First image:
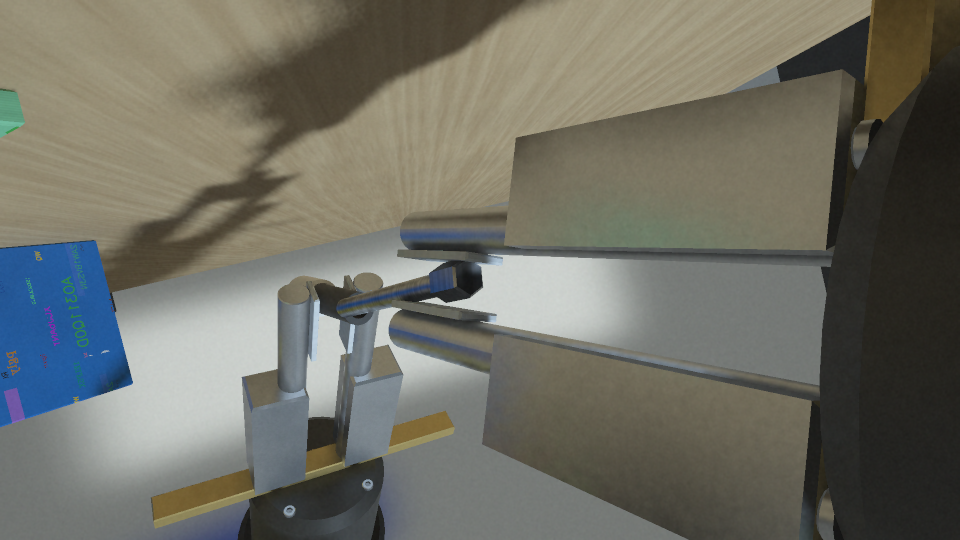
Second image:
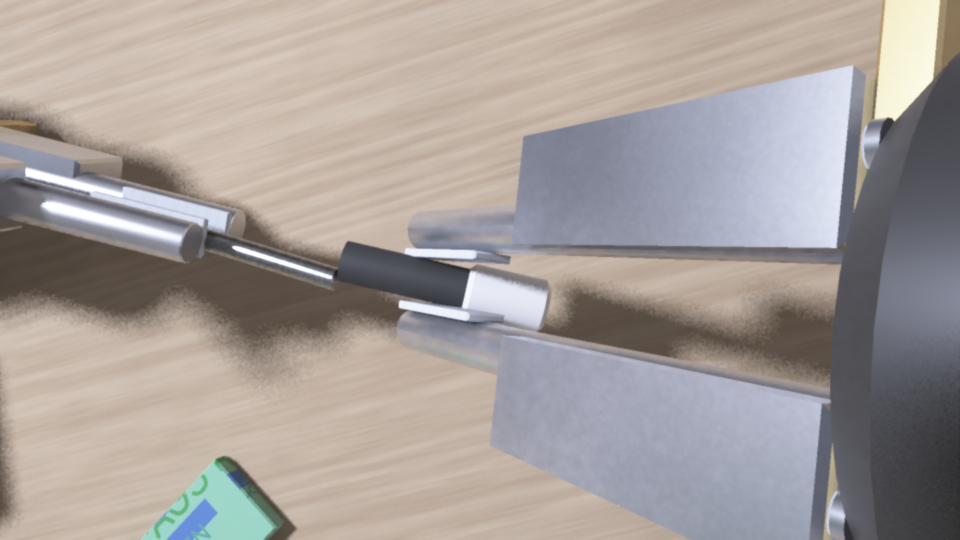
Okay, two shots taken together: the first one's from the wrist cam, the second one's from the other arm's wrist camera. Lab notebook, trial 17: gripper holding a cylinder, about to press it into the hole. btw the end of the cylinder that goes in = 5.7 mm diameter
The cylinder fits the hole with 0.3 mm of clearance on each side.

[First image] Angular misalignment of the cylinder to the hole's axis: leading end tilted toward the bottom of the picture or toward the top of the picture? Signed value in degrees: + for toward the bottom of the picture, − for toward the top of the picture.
13

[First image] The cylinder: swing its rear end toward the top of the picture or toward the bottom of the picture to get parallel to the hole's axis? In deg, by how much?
13° down

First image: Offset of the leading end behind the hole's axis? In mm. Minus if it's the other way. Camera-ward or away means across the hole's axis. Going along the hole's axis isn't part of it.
-5

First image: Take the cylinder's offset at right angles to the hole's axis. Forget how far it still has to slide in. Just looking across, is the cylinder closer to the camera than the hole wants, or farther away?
closer
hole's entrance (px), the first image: x=359, y=308
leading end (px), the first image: x=344, y=308
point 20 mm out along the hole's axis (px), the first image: x=388, y=317
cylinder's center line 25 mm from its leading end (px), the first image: x=384, y=298
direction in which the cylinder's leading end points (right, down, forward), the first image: [-0.61, 0.16, 0.78]
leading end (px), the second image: x=337, y=279
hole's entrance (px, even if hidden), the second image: x=343, y=261
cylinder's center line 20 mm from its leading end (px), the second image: x=267, y=258
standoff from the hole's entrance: 1 mm
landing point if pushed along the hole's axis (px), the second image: x=340, y=280
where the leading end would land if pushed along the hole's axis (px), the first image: x=343, y=307
